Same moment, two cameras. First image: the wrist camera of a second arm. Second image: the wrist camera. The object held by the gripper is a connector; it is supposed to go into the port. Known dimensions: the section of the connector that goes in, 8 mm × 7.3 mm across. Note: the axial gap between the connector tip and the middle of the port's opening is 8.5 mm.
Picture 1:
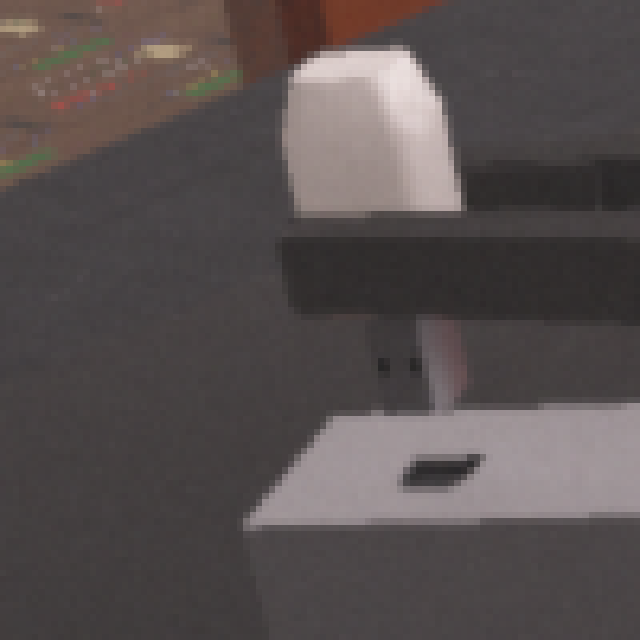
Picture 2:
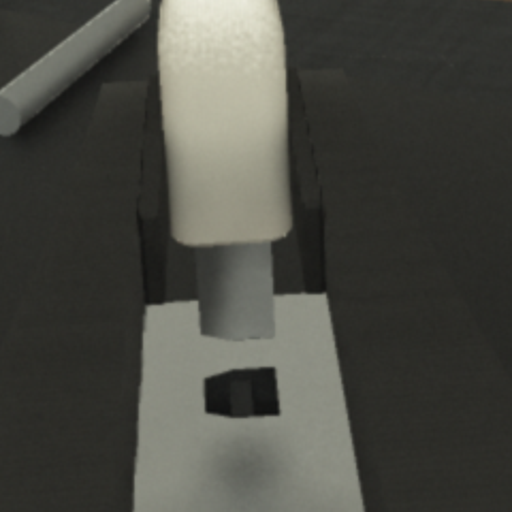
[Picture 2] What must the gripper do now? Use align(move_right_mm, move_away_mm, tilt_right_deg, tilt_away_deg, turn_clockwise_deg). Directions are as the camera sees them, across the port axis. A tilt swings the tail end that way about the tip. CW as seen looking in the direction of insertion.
align(0.0, 0.0, 0, 0, 0)
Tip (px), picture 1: (423, 400)
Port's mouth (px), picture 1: (438, 472)
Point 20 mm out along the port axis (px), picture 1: (401, 301)
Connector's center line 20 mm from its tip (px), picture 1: (384, 226)
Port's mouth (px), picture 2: (241, 392)
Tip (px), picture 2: (236, 318)
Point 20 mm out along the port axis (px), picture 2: (230, 215)
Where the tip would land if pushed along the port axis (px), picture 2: (241, 392)
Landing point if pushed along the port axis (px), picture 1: (438, 472)
